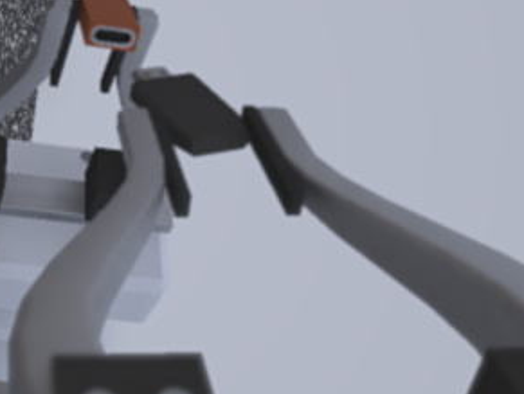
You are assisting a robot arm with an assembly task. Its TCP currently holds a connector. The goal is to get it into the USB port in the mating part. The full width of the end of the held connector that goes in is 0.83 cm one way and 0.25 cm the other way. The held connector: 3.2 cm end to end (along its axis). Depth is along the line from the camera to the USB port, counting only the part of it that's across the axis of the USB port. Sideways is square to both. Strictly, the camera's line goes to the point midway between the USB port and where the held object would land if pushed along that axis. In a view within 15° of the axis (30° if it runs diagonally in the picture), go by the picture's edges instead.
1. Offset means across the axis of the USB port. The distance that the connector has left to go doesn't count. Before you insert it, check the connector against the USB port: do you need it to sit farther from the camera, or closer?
Closer
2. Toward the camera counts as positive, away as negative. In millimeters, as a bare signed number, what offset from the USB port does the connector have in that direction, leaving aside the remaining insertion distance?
-5.7
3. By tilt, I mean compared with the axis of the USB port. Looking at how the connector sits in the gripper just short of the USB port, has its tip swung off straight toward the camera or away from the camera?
Its tip has swung 7° toward the camera.
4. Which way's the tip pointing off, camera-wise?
Toward the camera.
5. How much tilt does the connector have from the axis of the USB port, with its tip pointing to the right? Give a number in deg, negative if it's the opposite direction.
-13
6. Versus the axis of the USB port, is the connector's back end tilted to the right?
yes
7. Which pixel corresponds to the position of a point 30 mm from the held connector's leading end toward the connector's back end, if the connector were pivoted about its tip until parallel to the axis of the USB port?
(176, 140)
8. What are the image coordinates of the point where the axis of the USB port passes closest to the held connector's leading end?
(120, 57)
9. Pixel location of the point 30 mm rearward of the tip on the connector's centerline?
(215, 139)
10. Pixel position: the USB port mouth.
(112, 36)
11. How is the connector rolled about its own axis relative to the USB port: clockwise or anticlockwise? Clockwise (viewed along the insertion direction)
anticlockwise
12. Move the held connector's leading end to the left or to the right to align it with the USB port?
left
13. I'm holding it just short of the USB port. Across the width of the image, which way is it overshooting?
To the right.
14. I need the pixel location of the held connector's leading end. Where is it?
(147, 72)
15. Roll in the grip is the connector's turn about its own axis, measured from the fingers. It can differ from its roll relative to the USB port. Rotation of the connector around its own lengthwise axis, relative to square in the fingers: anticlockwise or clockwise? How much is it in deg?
0 degrees
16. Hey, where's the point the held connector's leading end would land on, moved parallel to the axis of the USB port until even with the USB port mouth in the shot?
(138, 50)
